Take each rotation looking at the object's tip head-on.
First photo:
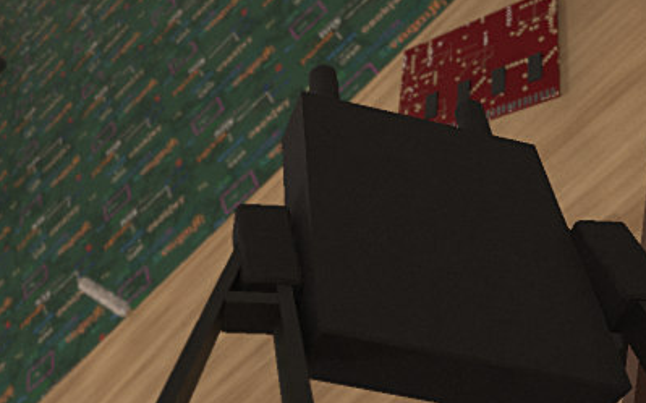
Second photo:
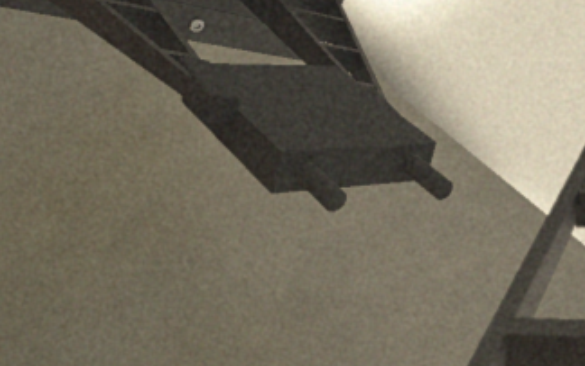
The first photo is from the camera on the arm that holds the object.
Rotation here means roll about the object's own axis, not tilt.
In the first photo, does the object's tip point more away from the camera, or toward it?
Away
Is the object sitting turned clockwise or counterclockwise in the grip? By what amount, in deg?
Counterclockwise, 9°
